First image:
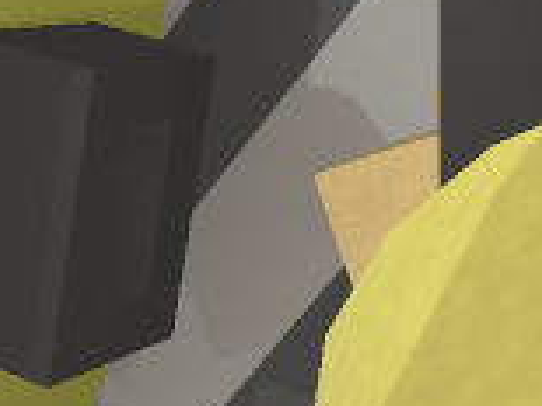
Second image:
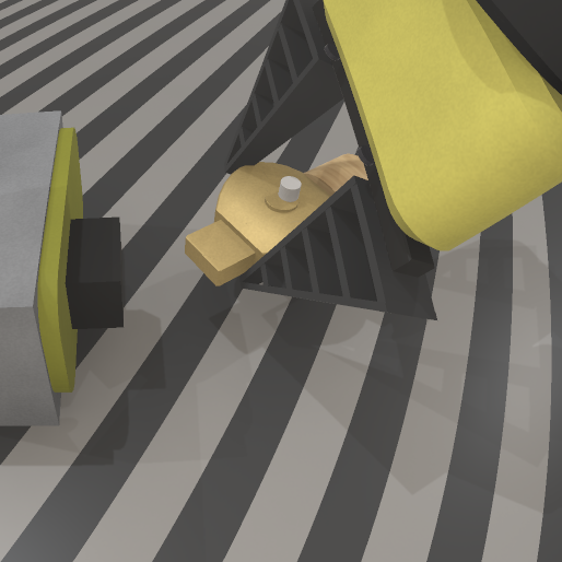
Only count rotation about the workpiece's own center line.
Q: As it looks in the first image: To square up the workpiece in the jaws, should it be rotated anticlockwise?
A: yes
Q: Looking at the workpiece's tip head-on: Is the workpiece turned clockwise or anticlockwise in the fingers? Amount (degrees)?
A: anticlockwise, 19 deg
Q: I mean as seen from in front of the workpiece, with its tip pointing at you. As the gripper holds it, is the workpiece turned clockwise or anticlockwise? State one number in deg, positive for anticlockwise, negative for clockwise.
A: 19
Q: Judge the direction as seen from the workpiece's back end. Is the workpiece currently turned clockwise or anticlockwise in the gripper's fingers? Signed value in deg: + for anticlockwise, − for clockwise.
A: -19
